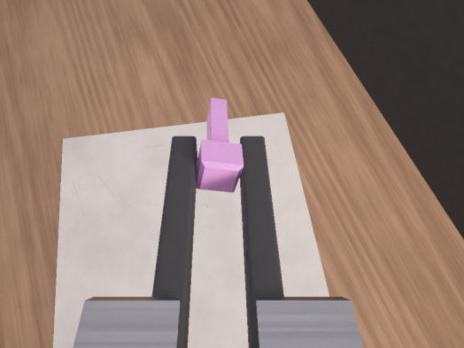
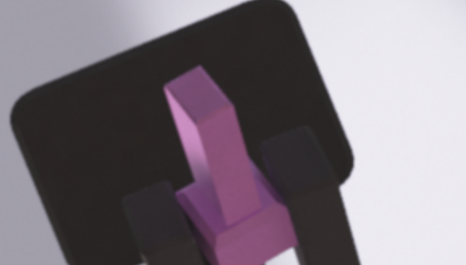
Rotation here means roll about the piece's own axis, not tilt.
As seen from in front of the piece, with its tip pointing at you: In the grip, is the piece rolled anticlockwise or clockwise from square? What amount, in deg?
anticlockwise, 11 degrees
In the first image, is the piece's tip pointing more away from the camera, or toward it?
away
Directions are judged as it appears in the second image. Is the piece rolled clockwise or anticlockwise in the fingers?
anticlockwise
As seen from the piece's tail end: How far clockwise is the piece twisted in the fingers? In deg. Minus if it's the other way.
11
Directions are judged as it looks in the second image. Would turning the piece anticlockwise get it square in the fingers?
no
